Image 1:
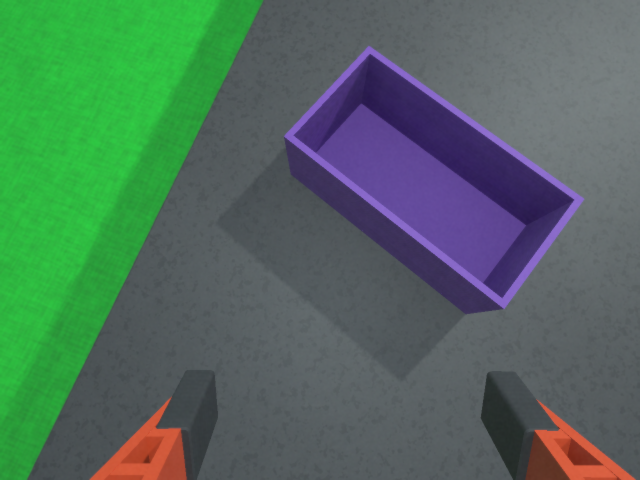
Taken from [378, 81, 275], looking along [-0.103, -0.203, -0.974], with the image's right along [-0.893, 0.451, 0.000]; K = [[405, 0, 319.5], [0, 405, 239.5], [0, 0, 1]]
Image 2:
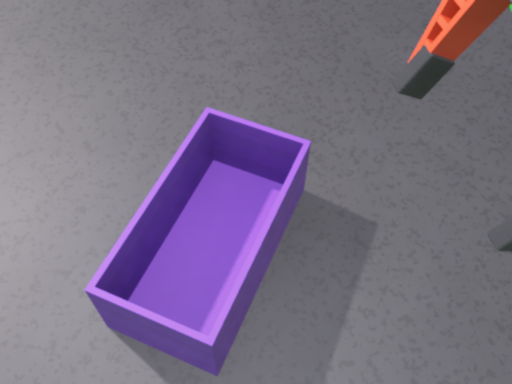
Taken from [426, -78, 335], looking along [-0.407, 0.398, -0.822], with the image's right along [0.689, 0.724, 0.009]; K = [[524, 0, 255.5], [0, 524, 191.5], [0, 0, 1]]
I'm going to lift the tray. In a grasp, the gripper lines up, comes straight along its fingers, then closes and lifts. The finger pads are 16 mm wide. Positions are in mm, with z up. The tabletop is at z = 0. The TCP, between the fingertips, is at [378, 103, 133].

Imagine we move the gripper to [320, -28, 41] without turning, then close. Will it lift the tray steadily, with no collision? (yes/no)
yes

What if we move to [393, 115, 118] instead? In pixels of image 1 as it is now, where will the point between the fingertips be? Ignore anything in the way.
[324, 443]

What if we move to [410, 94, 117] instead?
[257, 408]
